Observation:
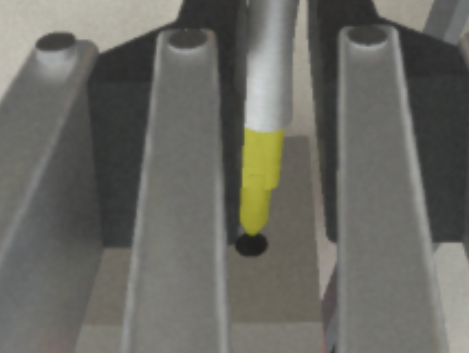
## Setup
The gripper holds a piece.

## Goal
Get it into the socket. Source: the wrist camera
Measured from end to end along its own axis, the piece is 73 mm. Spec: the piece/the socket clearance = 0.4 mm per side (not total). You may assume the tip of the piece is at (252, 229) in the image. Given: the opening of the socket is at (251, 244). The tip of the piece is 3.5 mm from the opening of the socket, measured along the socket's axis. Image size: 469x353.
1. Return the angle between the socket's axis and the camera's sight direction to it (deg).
47°
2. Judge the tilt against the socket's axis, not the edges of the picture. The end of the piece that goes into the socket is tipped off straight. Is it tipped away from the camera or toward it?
away
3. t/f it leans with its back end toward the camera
true
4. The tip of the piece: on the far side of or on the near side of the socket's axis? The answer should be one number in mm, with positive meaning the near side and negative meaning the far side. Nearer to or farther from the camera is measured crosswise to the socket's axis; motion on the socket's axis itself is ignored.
0
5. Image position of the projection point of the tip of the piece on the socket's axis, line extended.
(250, 229)
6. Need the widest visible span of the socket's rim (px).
34 px
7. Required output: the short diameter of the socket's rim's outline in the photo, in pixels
26 px
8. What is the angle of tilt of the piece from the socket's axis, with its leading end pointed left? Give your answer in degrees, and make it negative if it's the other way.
6
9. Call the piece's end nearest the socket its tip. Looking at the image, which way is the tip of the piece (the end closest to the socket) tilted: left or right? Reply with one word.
left
